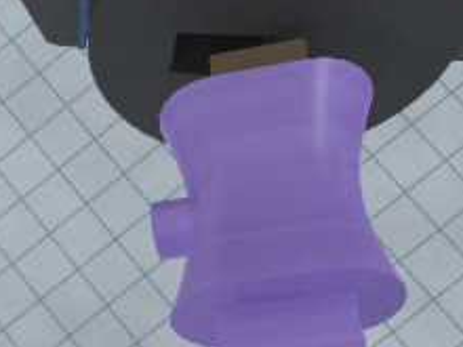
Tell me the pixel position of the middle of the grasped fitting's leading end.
(258, 64)
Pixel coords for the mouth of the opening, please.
(222, 56)
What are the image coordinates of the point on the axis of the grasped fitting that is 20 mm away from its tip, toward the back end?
(270, 166)
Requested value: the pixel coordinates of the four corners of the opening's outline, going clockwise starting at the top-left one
(177, 33), (277, 37), (264, 77), (170, 73)
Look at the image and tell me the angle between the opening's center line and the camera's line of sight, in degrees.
49
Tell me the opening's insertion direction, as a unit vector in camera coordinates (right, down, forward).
[0.01, -0.92, 0.39]
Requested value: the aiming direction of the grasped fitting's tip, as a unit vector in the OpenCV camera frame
[-0.01, -0.91, 0.42]
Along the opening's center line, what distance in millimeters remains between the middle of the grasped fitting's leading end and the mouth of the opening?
1.1 mm
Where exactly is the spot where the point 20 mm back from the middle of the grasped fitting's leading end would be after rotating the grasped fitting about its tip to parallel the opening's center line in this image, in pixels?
(267, 169)
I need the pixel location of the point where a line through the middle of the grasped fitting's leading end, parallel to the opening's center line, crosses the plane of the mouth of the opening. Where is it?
(258, 58)
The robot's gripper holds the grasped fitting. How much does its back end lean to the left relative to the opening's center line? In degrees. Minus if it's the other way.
-1
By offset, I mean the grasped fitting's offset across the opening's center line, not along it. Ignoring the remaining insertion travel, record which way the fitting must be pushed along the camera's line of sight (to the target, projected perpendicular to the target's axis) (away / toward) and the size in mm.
Toward, 1.7 mm
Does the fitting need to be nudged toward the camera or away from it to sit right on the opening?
Toward it
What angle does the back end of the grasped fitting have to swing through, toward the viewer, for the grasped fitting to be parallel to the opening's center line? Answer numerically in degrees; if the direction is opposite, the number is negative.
-1
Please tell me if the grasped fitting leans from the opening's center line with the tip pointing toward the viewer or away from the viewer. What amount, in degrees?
1° away
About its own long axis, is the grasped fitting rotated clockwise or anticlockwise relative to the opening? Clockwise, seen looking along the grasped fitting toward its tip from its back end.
Anticlockwise
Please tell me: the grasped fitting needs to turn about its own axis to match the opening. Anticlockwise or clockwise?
Clockwise
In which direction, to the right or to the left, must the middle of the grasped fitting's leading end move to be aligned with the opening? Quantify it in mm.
5.6 mm left
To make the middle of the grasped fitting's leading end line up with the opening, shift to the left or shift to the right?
Left
